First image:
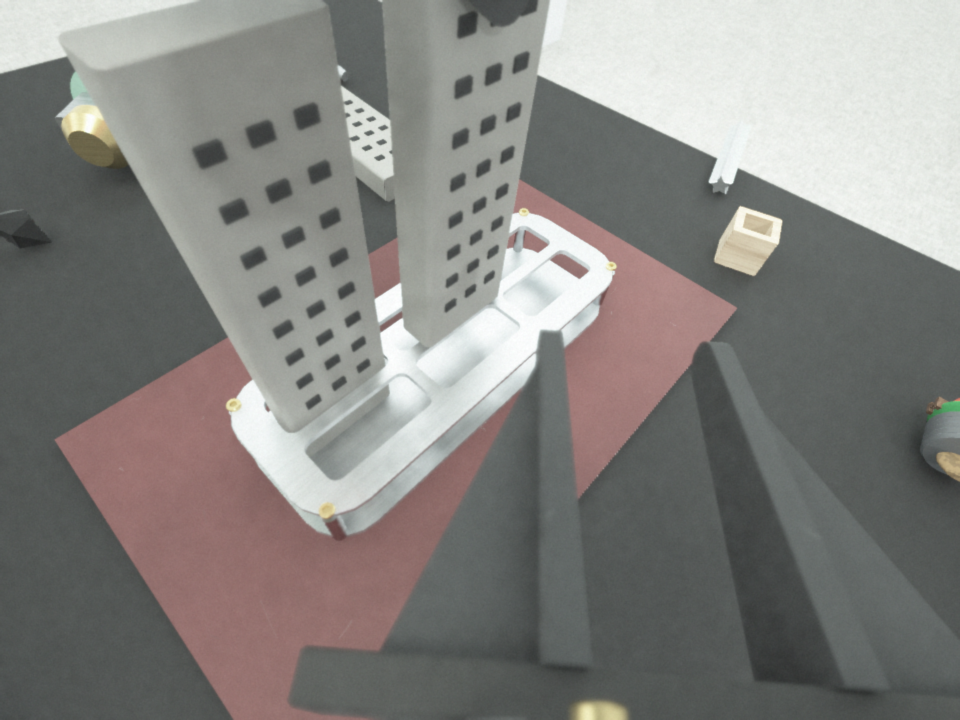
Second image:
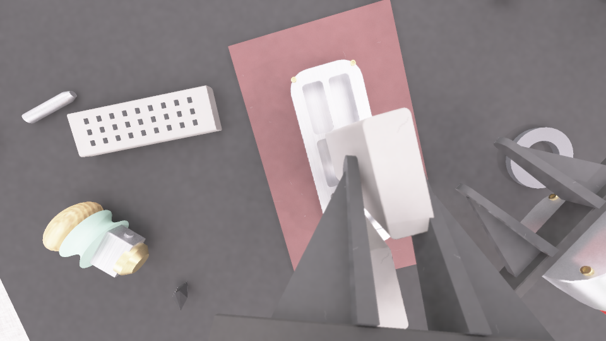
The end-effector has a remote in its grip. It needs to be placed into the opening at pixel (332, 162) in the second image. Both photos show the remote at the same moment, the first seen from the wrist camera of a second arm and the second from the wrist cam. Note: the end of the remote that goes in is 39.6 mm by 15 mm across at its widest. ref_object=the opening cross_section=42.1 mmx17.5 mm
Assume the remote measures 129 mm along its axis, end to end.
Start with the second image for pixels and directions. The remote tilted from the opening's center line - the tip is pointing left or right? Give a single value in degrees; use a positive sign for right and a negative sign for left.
-1.2
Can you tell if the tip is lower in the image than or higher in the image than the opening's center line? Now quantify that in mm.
7.4 mm higher
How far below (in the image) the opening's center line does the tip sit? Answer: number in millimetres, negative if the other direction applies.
-7.4
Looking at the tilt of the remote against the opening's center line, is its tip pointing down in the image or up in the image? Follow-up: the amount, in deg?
0.8° down
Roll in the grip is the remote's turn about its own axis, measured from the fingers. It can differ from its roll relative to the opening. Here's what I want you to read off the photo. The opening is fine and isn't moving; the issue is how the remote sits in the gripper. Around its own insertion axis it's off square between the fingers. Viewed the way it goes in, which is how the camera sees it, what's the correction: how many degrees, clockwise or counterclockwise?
19.8 degrees clockwise
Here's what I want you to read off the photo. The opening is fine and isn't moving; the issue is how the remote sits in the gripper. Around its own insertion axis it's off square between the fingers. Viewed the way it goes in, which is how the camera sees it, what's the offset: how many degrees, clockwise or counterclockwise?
19.8 degrees counterclockwise
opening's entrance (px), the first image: (428, 310)
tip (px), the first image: (452, 310)
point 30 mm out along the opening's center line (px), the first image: (427, 251)
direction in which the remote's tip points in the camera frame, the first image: [-0.09, 0.58, 0.81]
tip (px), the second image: (339, 153)
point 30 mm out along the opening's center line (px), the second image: (336, 166)
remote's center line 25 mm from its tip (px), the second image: (344, 155)
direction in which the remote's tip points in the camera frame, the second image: [-0.01, -0.11, 0.99]
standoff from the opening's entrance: 1.6 mm
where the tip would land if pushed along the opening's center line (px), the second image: (338, 153)
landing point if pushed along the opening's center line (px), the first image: (452, 313)
